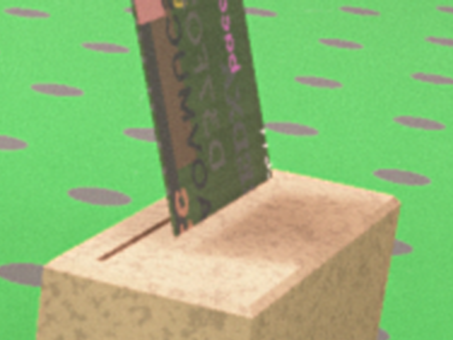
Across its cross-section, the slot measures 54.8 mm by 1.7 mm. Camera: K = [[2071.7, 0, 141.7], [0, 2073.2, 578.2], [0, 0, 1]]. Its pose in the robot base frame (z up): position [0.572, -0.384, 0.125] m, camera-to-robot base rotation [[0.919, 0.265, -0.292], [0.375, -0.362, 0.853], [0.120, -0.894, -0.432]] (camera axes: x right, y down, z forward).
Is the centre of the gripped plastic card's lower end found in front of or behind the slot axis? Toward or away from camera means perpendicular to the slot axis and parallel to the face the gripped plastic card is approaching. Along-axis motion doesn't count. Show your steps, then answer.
Lower end at (226, 206), slot at (155, 227)
Gap along the axis ≈ 2.7 mm
Pushed straight in, it lands at (224, 219)
Its miss has a component of 17.0 px away from the viewer
Scale that way ≈ 1.44 px/mm
Offset = 17.0 / 1.44 = 11.8 mm
Answer: behind
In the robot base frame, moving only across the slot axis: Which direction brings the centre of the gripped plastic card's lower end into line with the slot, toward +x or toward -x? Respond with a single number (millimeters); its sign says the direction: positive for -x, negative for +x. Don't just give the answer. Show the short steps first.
Move to the right ≈ -12.8 mm, along [0.95, 0.32, 0.00]
Move away from the viewer ≈ -11.8 mm, along [-0.32, 0.95, 0.00]
x: -12.8 × 0.95 + -11.8 × -0.32 = -8.4 mm
Answer: 8.4
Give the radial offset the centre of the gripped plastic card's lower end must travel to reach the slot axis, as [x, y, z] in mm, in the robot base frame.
[-8.3, -15.3, 0.0]
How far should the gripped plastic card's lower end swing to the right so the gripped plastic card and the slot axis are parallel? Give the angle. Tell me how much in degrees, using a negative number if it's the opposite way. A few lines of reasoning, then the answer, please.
Lower end at (226, 206)
30 mm back along its center line: (198, 49)
If it were straight, that would be at (248, 50)
The difference has a component of 49.0 px to the left
At about 5.3 px/mm, that's 49.0 / 5.3 = 9.2 mm
Its tail end leans asin(9.2 / 30) = 18° that way, so its lower end points to the right
Answer: -18
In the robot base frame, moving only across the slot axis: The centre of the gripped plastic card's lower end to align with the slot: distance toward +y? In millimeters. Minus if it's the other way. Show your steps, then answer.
Move to the right ≈ -12.8 mm, along [0.95, 0.32, 0.00]
Move away from the viewer ≈ -11.8 mm, along [-0.32, 0.95, 0.00]
y: -12.8 × 0.32 + -11.8 × 0.95 = -15.3 mm
Answer: -15.3
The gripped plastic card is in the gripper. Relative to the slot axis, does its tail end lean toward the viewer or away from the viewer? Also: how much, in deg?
away, 6 degrees
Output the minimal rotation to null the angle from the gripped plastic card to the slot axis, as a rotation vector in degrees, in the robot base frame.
[0, 19, 0]
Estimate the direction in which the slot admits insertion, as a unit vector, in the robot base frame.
[0.00, 0.00, -1.00]
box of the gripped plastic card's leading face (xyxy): [176, 179, 270, 236]
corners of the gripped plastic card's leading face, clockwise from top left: (176, 236), (266, 180), (270, 179), (180, 235)
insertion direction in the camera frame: [-0.12, 0.89, 0.43]
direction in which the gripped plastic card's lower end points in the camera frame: [0.19, 0.93, 0.32]
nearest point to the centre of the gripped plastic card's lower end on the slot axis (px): (157, 213)
